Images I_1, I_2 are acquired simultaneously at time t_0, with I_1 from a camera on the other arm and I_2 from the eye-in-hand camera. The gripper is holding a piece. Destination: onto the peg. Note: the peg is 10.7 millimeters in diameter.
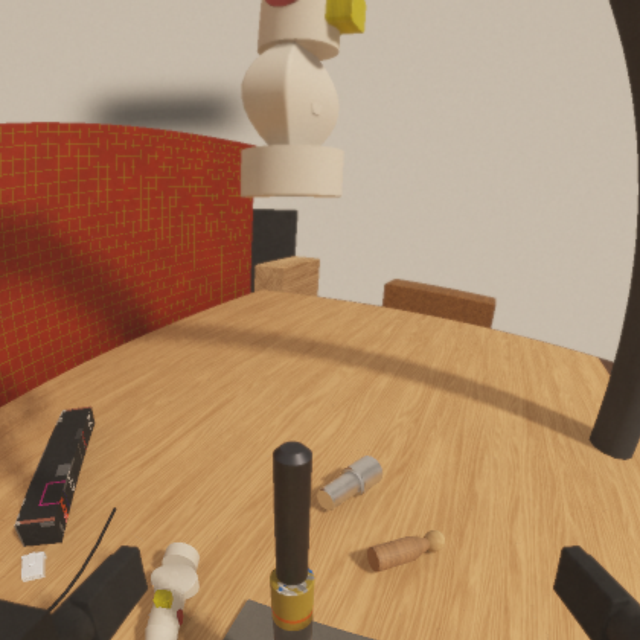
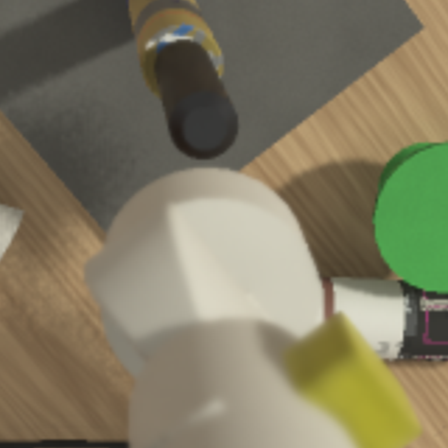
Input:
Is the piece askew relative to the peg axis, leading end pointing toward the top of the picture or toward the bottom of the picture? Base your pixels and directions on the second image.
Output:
Up
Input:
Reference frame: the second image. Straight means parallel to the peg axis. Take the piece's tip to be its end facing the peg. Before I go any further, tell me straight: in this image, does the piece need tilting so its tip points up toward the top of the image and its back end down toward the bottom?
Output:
No
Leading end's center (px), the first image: x=291, y=196
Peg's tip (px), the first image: x=292, y=447
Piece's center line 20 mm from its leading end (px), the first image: x=294, y=111
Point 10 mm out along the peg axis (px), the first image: x=293, y=413
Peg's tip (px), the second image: x=204, y=128
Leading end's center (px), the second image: x=204, y=265
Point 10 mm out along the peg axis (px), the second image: x=210, y=144
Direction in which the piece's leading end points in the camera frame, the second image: [-0.12, -0.29, 0.95]
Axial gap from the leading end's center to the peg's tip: 62.4 mm
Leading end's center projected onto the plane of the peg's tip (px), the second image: x=170, y=131
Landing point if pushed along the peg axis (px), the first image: x=282, y=439
